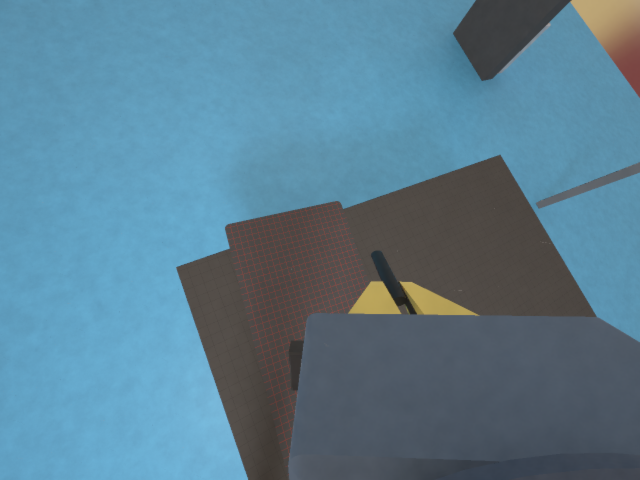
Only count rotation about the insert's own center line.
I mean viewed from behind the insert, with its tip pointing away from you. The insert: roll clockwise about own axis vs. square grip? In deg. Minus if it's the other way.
-18

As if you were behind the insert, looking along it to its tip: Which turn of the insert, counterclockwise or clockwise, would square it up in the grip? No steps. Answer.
Clockwise

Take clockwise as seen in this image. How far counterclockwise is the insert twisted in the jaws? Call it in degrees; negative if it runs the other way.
18
